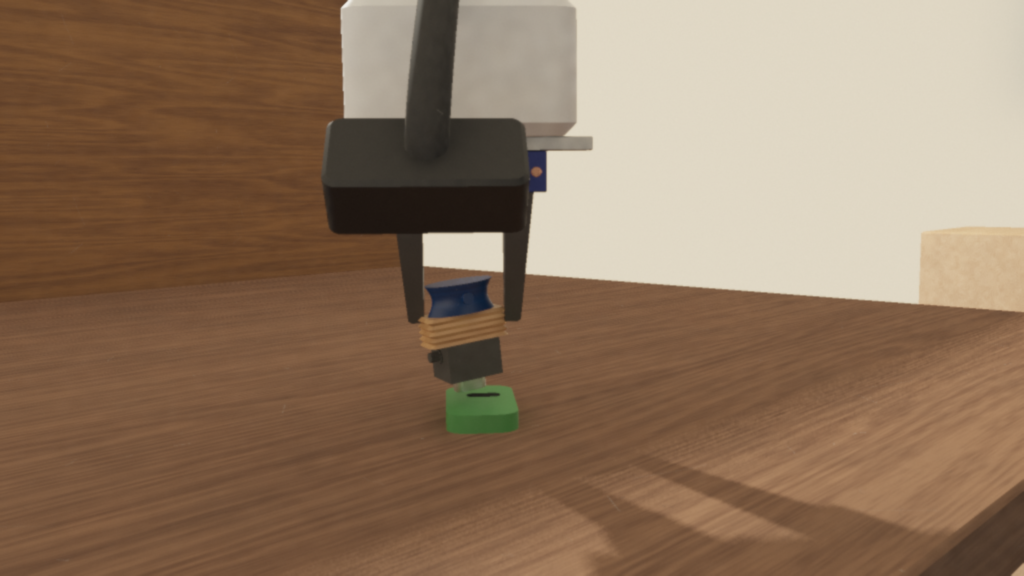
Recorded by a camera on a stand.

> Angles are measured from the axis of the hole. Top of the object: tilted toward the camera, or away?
Toward
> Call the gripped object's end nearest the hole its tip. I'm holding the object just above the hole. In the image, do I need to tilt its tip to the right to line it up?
No
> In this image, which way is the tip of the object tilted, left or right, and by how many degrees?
Right, 5 degrees
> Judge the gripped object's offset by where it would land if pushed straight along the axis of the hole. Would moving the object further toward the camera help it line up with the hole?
No
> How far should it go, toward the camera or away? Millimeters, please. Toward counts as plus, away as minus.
-5.3 mm
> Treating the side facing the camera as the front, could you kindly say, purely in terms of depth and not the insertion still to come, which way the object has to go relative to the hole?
Toward the back
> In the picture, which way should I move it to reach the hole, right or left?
right
